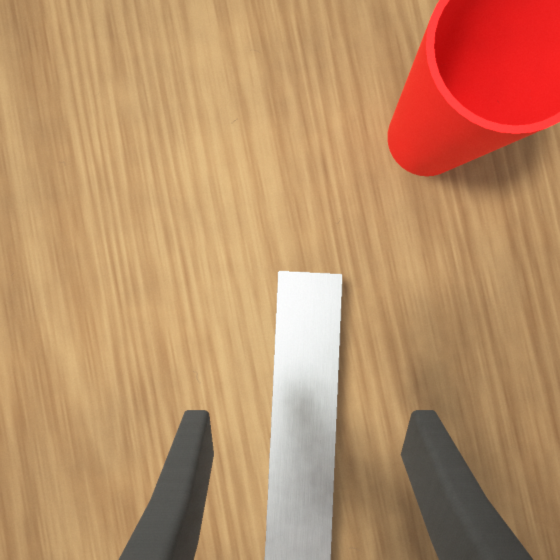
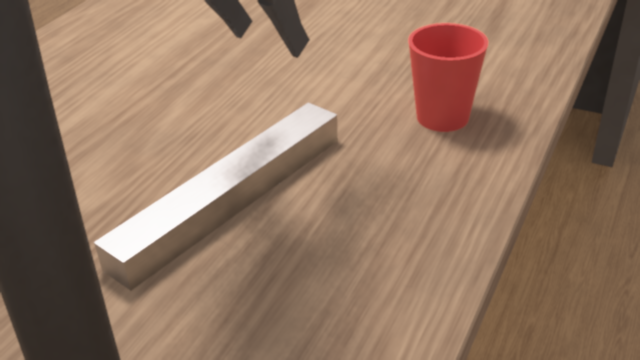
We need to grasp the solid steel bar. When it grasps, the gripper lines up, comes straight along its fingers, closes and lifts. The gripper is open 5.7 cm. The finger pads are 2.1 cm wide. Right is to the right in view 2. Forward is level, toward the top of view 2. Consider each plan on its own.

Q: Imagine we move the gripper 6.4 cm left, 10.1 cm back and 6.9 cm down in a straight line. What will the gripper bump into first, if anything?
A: Nothing

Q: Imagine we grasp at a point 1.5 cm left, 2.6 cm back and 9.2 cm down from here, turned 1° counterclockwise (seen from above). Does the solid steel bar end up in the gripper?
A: No

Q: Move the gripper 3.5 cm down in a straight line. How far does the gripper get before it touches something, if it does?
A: All the way

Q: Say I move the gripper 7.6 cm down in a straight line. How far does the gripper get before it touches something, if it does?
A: All the way
